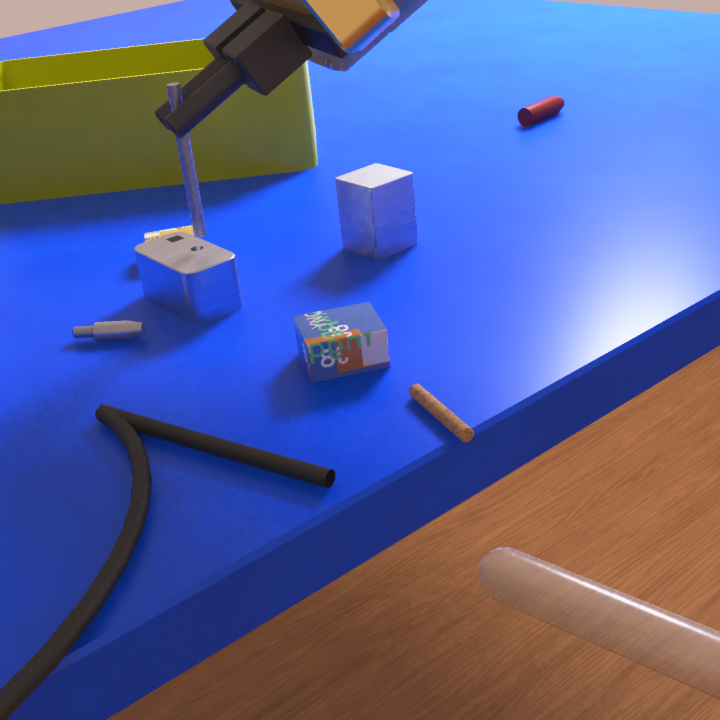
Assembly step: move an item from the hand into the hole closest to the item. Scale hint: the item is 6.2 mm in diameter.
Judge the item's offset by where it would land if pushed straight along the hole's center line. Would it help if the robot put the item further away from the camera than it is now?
Yes
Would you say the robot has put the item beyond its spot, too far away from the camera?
No
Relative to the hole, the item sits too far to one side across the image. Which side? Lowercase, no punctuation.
right
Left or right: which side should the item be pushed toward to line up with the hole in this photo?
left
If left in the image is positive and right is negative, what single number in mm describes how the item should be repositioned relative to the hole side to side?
+2.9 mm
